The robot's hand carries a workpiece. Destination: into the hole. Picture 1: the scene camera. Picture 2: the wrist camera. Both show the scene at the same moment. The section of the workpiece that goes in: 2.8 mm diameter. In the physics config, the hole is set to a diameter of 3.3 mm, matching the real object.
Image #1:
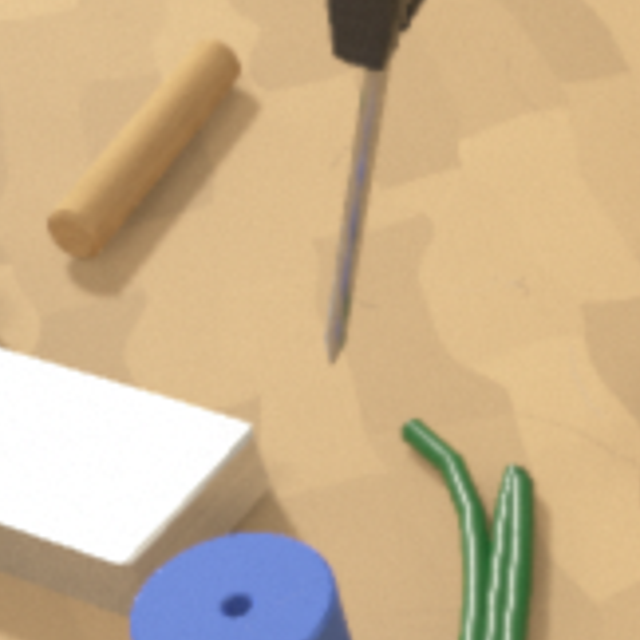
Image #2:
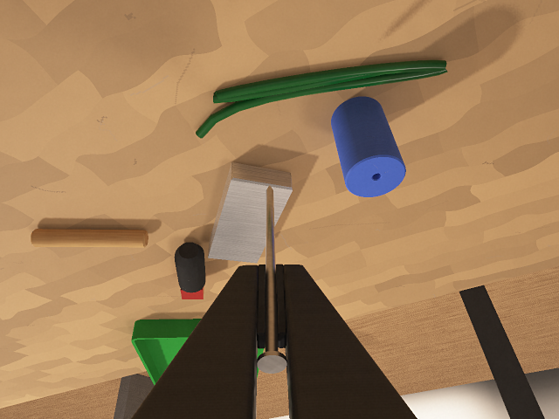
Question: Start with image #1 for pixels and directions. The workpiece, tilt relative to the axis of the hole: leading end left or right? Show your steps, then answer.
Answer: Leading end at [331, 365]
30 mm back along its center line: [362, 166]
If it were straight, that would be at [280, 157]
The difference has a component of 75.6 px right
At about 8.77 px/mm, that's 75.6 / 8.77 = 8.6 mm
Its tail end leans asin(8.6 / 30) = 17° that way, so its leading end points left
Answer: left
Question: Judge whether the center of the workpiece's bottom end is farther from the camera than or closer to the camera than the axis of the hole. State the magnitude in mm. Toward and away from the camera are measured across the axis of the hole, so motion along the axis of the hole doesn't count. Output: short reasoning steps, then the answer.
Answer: Image #1: leading end at [331, 365], hole at [237, 604]
Image #2: leading end at [269, 185], hole at [376, 177]
Let g be the gap along the axis, d the offset away from image #1's camera, and s the offset to the right in image #1
s ≈ 18.2 mm
In image #1 it looks 25.1 mm out along the axis: 0.73 g + 0.68 d - 0.04 s = 25.1
In image #2 it looks -38.3 mm across the axis (right is positive): -1.0 d - 0.08 s = -38.3
Solving: g = 1.1 mm, d = 36.8 mm
Answer: 36.8 mm farther
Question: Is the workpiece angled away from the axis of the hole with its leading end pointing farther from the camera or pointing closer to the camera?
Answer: farther
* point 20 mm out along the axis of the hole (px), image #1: [192, 469]
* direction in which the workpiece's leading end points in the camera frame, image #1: [-0.22, 0.67, 0.71]
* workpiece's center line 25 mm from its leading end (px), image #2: [270, 223]
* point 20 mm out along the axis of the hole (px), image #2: [390, 218]
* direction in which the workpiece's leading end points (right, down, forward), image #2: [-0.03, -0.54, 0.84]
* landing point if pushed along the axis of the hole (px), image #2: [269, 183]
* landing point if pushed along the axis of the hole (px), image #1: [333, 372]
